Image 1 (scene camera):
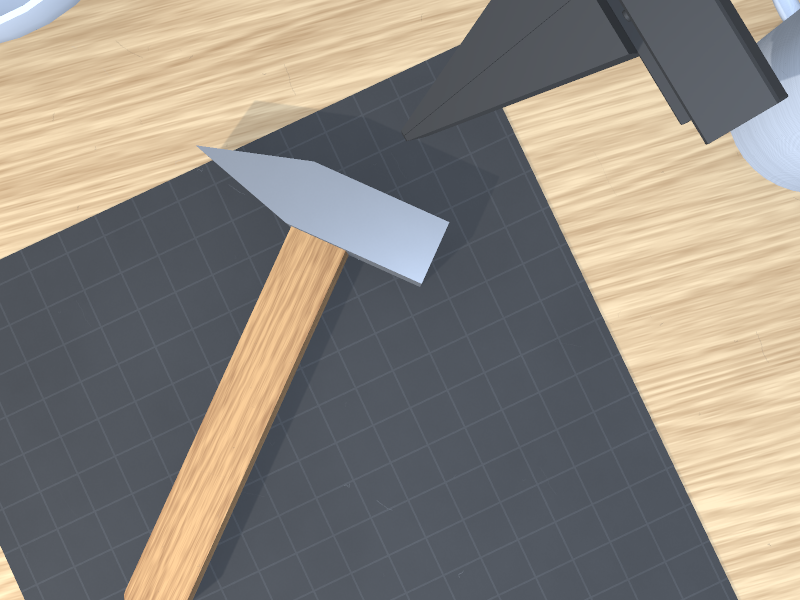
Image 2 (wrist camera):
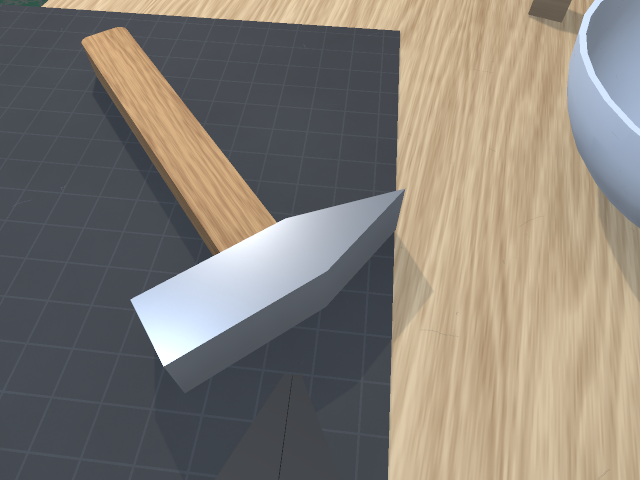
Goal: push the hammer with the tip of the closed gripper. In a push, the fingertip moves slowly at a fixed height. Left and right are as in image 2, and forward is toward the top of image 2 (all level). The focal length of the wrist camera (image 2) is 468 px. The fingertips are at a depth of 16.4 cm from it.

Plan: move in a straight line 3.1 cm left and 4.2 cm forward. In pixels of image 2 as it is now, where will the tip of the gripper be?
(218, 288)

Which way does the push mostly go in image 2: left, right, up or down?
up

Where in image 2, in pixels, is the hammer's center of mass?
(255, 268)

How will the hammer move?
It slides, and turns clockwise by about 20° (seen from above).

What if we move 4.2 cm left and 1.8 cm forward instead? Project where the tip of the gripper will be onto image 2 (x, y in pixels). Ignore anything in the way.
(180, 345)
